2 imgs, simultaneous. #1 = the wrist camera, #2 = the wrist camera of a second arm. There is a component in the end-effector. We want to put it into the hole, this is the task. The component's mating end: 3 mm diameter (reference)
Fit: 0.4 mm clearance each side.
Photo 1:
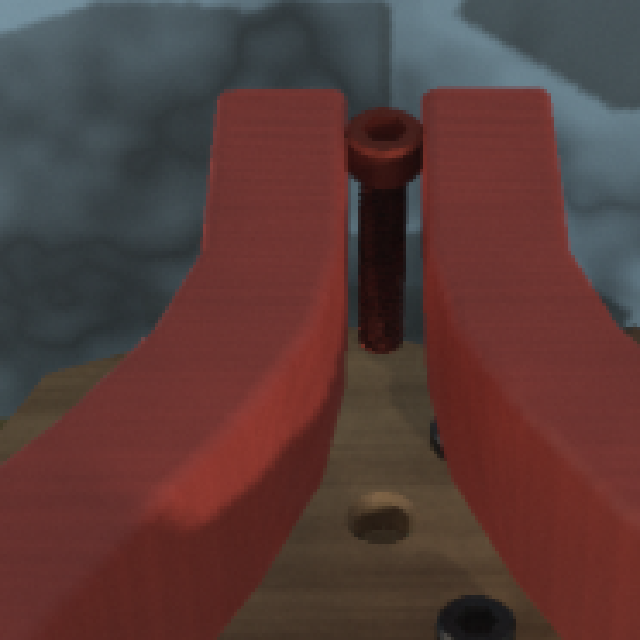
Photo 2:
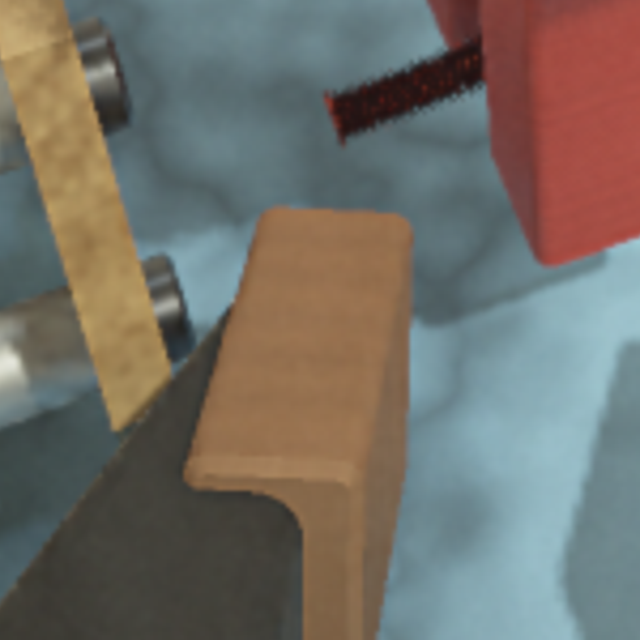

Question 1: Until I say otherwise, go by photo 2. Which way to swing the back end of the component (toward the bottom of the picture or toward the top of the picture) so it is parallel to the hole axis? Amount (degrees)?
Down, 2 deg
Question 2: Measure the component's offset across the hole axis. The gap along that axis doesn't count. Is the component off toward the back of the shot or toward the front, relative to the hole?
Toward the back
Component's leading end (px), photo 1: (380, 339)
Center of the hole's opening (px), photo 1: (382, 517)
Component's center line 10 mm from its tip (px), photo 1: (382, 221)
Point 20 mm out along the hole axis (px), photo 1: (378, 271)
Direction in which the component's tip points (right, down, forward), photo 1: [-0.01, 0.74, 0.67]
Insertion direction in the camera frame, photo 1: [0.02, 0.80, 0.60]
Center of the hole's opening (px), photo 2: (98, 125)
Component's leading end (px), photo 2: (331, 120)
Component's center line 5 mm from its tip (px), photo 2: (430, 82)
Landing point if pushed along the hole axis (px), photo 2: (118, 193)
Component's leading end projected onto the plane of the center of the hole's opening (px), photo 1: (382, 460)
